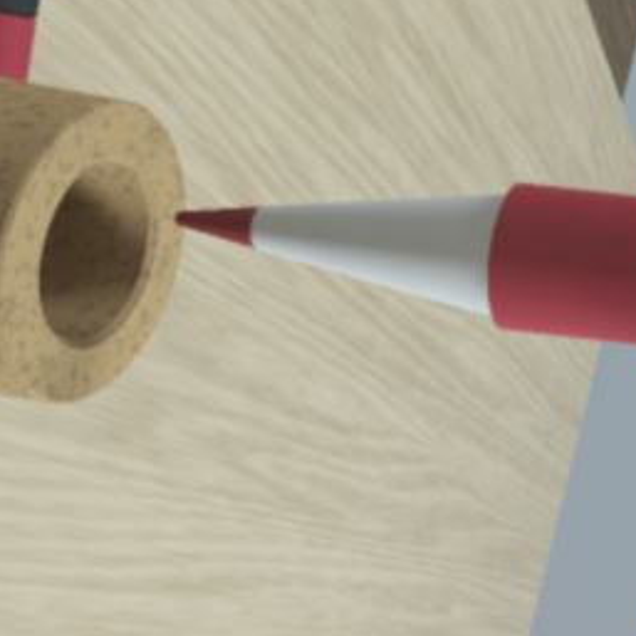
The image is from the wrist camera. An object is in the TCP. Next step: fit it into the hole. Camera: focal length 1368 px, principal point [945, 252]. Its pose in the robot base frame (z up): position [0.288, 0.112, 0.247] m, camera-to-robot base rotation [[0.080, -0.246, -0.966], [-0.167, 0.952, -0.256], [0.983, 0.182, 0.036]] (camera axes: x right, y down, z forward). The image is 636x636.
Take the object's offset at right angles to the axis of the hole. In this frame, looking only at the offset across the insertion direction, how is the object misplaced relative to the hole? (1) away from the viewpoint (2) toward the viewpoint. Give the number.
1

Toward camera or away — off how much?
5.7 mm away from the camera.

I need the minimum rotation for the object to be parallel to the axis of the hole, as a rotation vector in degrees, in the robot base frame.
[-3, -3, 0]

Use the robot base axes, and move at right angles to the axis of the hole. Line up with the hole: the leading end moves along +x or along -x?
+x

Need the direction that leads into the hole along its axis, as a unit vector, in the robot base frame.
[0.00, 0.00, -1.00]

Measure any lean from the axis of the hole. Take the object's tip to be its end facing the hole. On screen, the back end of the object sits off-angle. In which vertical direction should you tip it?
Down
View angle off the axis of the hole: 61°
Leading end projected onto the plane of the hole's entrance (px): [143, 211]
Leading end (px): [178, 218]
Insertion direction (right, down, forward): [-0.98, -0.18, -0.04]
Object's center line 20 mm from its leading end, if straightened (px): [361, 251]
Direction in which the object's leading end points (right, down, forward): [-0.99, -0.11, 0.00]
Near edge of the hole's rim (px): [47, 244]

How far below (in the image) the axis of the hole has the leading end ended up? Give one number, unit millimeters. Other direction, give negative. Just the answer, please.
-5.0

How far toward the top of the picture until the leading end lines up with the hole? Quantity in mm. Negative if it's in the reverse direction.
-5.0

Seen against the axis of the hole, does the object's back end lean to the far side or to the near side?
Near side

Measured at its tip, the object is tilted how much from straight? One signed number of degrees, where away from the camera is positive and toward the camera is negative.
+2°
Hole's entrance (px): [102, 252]

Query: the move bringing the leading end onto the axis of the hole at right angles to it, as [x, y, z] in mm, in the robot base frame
[4.8, 5.9, 0.0]
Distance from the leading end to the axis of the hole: 7.6 mm
